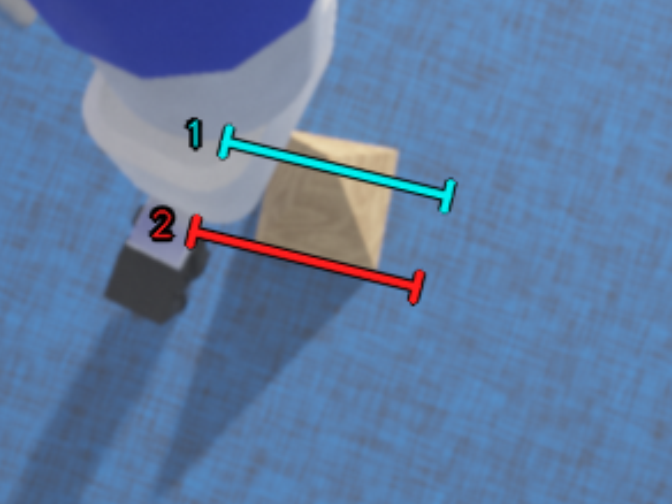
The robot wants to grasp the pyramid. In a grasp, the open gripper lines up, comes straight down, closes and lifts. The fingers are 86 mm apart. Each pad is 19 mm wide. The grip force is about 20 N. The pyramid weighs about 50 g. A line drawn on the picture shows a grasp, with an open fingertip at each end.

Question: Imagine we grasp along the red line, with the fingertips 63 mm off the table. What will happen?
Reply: The fingers miss it, and close on air.
